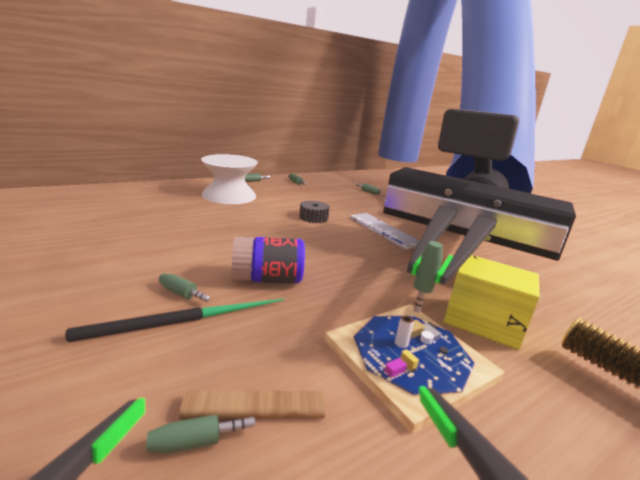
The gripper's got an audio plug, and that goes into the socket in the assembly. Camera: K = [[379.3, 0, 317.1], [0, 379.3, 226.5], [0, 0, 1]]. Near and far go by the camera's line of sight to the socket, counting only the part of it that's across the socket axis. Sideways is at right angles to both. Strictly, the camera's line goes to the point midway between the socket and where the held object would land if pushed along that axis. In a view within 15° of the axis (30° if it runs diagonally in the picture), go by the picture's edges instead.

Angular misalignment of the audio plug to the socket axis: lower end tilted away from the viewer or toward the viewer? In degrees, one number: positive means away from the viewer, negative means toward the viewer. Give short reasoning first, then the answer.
Lower end at (416, 311)
30 mm back along its center line: (431, 259)
If it were straight, that would be at (429, 258)
The difference has a component of 0.2 px toward the viewer
At about 0.84 px/mm, that's 0.2 / 0.84 = 0.2 mm
Its rear end leans asin(0.2 / 30) = 0° that way
Answer: 0

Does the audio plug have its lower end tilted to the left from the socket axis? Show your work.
Lower end at (416, 311)
30 mm back along its center line: (431, 259)
If it were straight, that would be at (429, 258)
The difference has a component of 2.4 px to the right
At about 2.19 px/mm, that's 2.4 / 2.19 = 1.1 mm
Its rear end leans asin(1.1 / 30) = 2° that way, so its lower end points to the left
Answer: Yes

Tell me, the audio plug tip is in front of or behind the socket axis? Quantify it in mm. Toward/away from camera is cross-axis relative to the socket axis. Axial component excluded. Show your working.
Lower end at (416, 311), socket at (407, 319)
Gap along the axis ≈ 3.3 mm
Pushed straight in, it lands at (415, 316)
Its miss has a component of 4.8 px away from the viewer
Scale that way ≈ 1.07 px/mm
Offset = 4.8 / 1.07 = 4.5 mm
Answer: Behind, 4.5 mm
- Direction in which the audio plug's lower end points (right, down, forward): [-0.14, 0.91, 0.39]
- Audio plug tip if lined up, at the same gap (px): (408, 313)
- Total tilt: 2°
